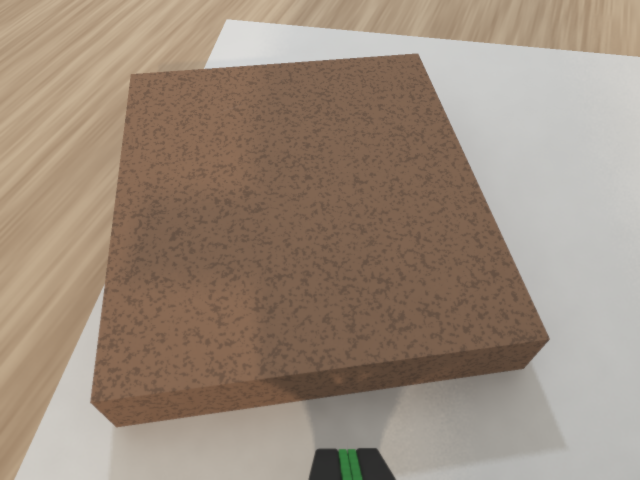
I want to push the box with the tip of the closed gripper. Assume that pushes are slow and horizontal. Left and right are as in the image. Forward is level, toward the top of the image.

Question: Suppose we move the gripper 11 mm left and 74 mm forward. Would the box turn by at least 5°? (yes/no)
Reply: no

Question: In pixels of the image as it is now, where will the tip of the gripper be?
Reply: (309, 244)

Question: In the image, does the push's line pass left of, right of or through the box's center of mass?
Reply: Through it

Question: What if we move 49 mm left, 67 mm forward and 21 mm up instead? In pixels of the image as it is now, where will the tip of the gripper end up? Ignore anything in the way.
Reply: (183, 220)
